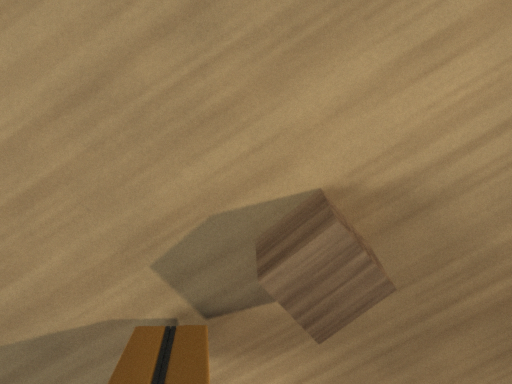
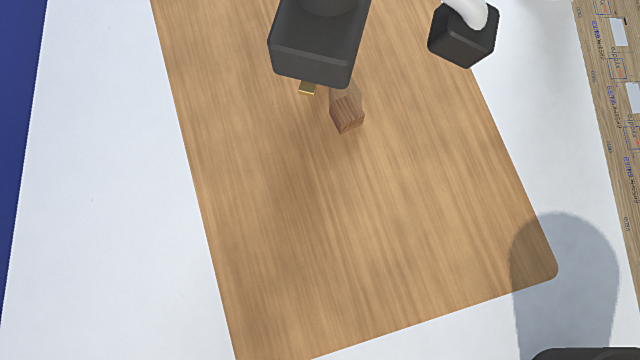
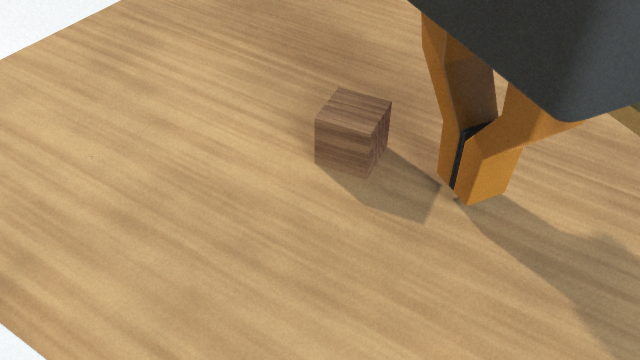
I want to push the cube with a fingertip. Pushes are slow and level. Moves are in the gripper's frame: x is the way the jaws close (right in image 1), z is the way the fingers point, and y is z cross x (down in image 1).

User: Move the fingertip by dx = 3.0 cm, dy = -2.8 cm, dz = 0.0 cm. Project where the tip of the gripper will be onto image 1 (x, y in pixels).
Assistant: (279, 260)

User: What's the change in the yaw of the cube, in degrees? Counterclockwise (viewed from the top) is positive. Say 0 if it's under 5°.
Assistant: -31
